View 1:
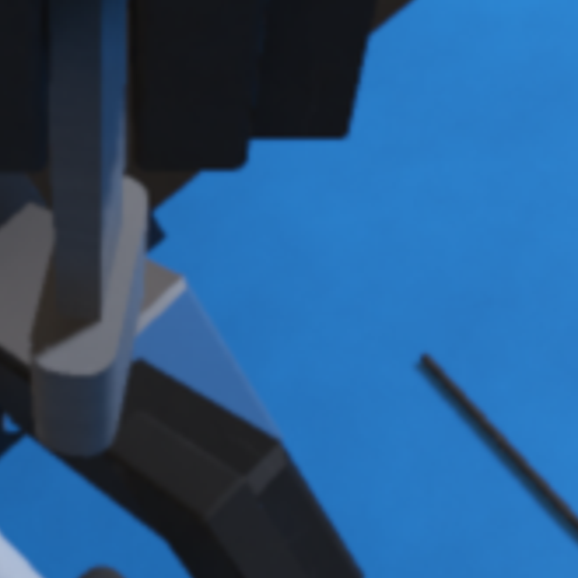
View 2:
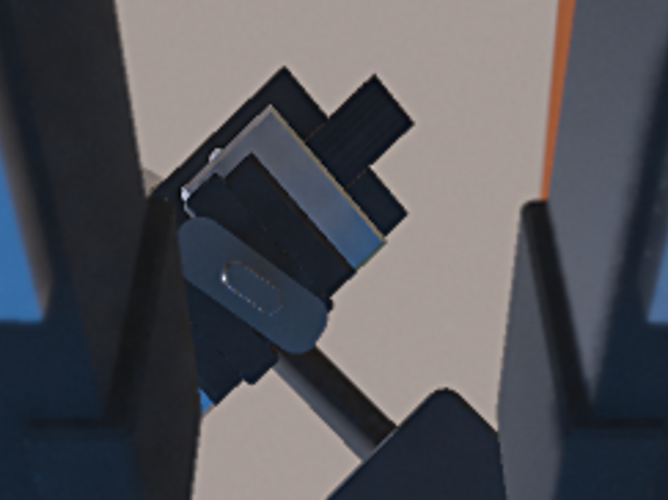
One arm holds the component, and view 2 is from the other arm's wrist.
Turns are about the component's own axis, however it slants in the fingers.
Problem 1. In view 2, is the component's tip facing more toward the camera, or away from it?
toward
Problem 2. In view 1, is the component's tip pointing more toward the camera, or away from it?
away
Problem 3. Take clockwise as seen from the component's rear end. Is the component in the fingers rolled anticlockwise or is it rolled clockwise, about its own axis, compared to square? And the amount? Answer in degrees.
clockwise, 11 degrees
